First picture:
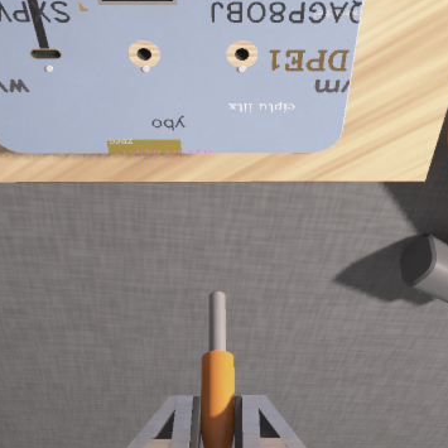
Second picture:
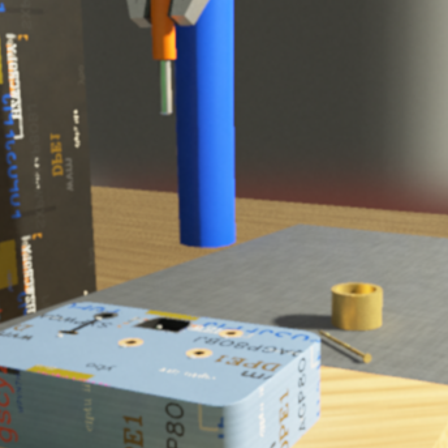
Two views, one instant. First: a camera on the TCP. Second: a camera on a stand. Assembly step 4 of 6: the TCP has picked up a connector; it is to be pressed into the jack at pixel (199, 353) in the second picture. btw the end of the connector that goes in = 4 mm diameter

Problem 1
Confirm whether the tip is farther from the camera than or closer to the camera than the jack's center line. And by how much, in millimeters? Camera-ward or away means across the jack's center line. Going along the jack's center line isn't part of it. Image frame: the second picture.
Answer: 1.1 mm closer
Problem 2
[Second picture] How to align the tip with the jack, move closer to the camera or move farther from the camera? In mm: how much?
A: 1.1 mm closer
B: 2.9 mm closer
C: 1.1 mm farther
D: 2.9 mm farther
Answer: C
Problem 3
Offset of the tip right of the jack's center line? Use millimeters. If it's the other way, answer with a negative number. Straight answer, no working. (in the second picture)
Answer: -8.9
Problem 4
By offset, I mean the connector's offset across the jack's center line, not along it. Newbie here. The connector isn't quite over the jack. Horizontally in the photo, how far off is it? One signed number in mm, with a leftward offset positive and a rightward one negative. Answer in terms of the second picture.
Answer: +8.9 mm
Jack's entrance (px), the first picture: (242,54)
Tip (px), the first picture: (217,294)
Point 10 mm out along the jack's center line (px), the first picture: (242,75)
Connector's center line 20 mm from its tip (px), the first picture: (217,366)
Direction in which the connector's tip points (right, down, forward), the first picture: [-0.03, -0.84, 0.54]
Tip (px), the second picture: (165,114)
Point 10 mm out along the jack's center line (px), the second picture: (198,326)
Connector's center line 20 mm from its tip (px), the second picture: (163,52)
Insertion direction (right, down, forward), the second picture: [0.02, 0.98, 0.21]
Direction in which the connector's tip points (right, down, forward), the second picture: [0.01, 0.97, 0.23]
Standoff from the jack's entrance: 85.2 mm
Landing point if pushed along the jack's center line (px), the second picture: (174,355)
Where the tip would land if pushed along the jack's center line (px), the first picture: (219,69)
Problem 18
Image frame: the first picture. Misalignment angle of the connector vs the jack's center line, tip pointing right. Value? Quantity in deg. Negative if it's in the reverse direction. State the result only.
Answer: -0.7
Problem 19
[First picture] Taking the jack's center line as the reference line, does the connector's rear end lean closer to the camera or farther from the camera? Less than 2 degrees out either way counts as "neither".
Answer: neither
